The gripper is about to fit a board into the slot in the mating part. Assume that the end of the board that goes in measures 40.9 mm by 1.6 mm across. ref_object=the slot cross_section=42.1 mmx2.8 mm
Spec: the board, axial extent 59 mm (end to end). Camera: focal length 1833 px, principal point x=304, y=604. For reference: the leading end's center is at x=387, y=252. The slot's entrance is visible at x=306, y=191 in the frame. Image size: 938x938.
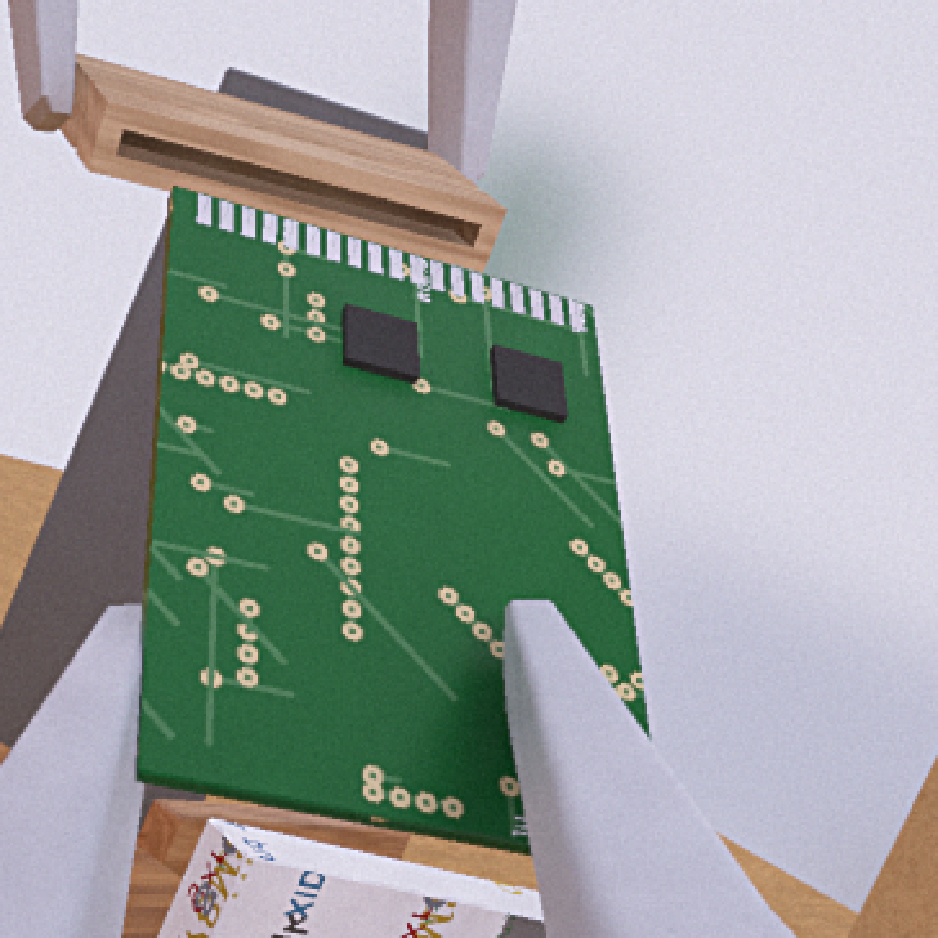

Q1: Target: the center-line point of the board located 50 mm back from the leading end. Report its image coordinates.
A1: x=406, y=717
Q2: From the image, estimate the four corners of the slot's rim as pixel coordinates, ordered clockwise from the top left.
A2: x=123, y=128, x=481, y=224, x=473, y=248, x=115, y=155
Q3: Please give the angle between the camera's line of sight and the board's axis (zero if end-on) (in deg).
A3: 43°
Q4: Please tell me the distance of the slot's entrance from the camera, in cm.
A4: 20.0 cm
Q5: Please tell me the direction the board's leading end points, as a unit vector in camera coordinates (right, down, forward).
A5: [0.00, -0.81, 0.59]
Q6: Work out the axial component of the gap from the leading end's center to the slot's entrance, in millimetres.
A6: 32.2 mm
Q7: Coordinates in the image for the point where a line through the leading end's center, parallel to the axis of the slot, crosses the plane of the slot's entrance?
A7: x=286, y=153
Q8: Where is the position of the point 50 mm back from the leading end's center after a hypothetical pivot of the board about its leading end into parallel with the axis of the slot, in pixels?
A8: x=628, y=489
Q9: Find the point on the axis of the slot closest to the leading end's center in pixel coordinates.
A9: x=407, y=294
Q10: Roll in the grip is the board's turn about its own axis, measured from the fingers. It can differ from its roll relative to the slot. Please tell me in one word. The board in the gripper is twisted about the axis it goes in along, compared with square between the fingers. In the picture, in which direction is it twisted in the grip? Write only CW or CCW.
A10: CW
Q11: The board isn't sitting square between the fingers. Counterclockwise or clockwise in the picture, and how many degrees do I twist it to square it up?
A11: Counterclockwise, 22°
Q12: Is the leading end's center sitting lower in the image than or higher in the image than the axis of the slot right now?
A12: higher
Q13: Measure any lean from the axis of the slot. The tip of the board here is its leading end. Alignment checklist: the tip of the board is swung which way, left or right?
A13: right
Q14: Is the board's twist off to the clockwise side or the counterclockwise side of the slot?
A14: counterclockwise
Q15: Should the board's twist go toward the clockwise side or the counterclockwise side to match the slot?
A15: clockwise
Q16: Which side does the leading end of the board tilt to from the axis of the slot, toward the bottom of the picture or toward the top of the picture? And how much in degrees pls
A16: up, 23°
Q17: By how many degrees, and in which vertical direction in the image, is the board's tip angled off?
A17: 23° up
